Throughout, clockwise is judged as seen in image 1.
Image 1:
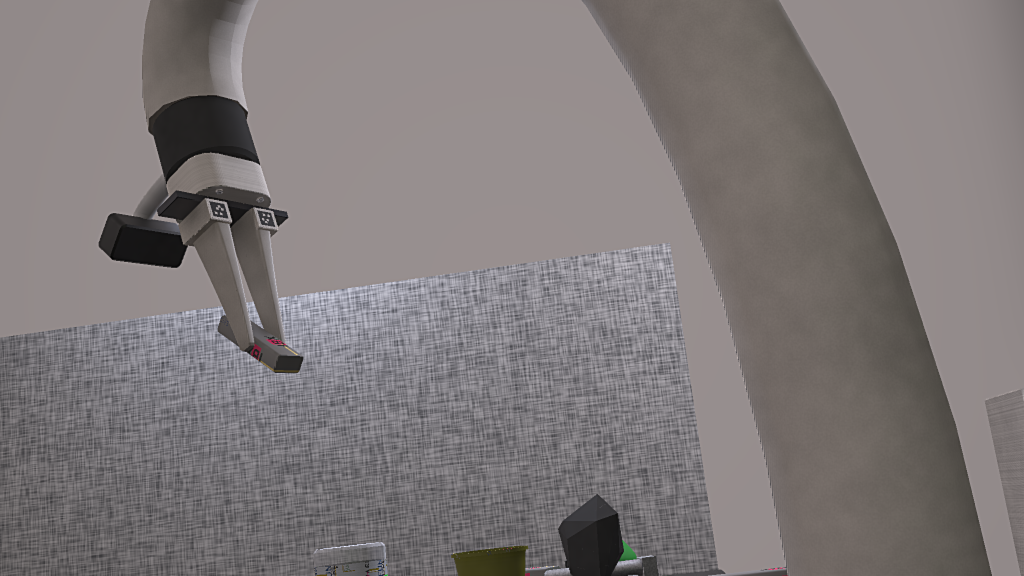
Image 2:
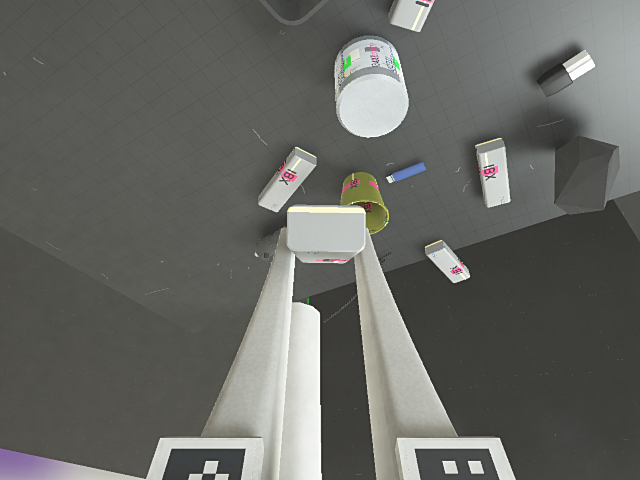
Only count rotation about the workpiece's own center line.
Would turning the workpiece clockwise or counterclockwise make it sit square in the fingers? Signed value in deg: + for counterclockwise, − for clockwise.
-1
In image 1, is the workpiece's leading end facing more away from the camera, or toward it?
toward
